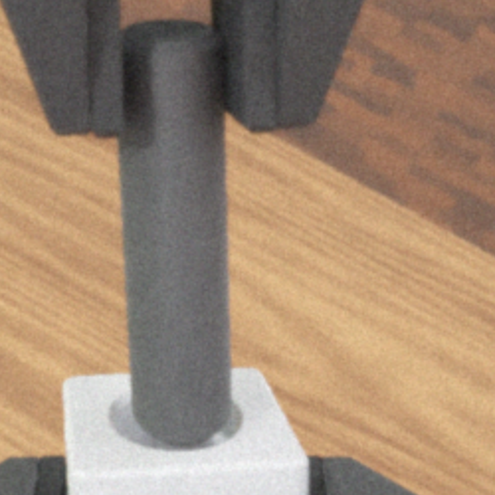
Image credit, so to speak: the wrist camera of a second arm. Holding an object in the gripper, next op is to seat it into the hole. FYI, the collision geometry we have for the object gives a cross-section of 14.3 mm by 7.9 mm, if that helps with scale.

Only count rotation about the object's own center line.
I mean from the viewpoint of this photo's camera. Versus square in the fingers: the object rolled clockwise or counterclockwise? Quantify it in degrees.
clockwise, 3.1°
